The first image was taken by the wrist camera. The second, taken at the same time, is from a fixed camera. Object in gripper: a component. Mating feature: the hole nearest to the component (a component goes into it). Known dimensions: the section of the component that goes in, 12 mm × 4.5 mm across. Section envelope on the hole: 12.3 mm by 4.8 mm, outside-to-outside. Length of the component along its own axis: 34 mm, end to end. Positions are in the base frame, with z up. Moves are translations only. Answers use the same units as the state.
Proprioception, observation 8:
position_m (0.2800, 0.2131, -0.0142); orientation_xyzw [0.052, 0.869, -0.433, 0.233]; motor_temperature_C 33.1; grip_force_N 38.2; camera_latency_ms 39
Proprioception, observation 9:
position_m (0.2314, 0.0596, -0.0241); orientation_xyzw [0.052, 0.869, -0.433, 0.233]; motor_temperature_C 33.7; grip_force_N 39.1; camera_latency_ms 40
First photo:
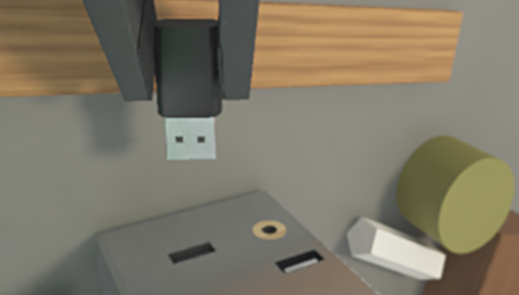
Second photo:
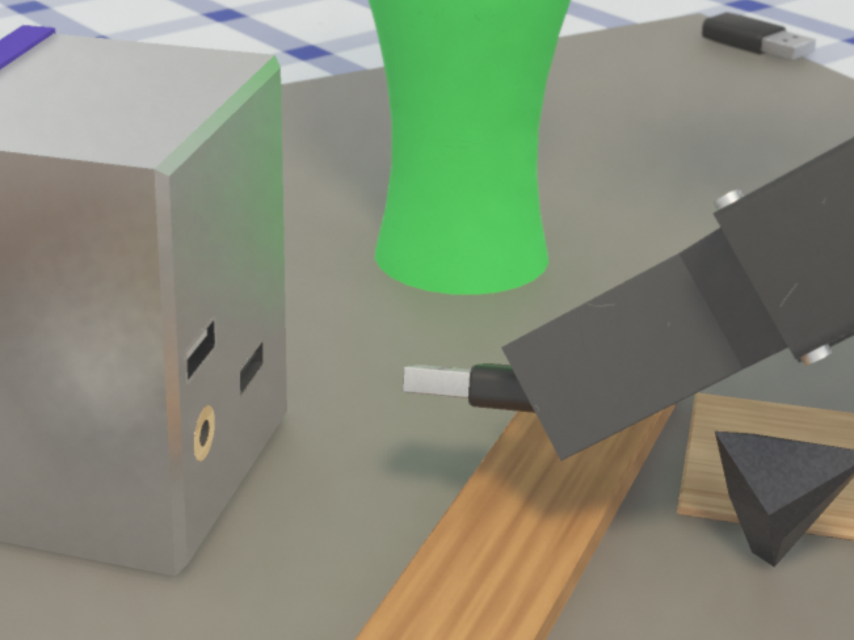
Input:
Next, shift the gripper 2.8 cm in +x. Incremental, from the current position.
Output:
(0.0280, 0.0000, 0.0000)
